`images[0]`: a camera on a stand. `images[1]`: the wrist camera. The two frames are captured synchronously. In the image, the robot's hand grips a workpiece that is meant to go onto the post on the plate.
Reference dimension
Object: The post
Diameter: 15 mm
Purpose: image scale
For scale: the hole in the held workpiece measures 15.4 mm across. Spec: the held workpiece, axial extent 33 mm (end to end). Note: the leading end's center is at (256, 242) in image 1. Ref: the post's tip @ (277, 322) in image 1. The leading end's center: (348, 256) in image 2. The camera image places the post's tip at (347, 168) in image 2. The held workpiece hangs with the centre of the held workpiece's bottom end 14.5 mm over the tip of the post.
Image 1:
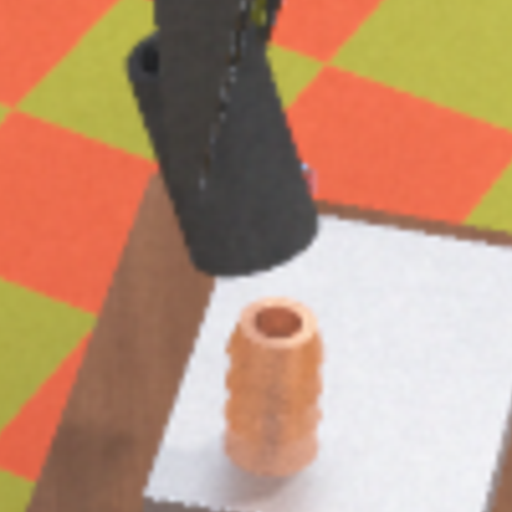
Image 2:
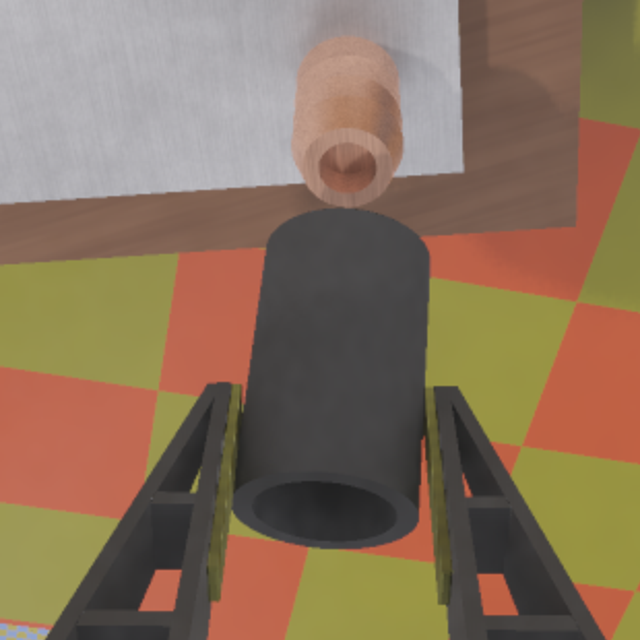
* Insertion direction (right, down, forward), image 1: [-0.10, 0.73, 0.68]
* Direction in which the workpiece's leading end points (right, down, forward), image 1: [0.23, 0.81, 0.55]
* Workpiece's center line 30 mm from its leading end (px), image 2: (327, 485)
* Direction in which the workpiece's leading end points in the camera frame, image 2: [0.07, -0.82, 0.57]
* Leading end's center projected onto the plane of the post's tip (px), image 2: (348, 194)
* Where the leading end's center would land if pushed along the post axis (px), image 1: (252, 316)

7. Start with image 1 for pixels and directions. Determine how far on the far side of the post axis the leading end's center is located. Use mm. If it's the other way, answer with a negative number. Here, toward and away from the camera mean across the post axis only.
0.9

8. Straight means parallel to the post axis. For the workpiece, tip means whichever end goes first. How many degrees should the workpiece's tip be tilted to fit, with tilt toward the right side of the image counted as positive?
-19°

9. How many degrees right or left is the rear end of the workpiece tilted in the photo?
19° left.

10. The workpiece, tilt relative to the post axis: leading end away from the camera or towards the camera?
Towards

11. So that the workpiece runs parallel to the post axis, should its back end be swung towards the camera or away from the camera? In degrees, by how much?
Towards, 10°

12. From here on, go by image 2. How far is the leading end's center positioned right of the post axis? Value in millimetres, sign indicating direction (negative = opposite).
0.1
